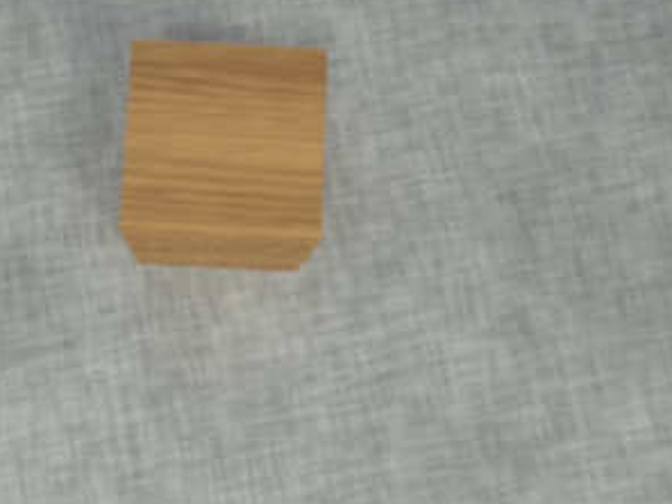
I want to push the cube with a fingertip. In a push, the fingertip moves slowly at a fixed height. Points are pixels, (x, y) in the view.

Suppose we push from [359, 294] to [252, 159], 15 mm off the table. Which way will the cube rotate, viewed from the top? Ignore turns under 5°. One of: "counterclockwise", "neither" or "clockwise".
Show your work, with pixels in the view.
In the view, it goes mostly up.
The center of mass is at [222, 168]. Projected to the push's height, it's at [221, 180].
The push's line passes right of the center of mass.
Pushing up, right of the center of mass, turns it counterclockwise.
Answer: counterclockwise
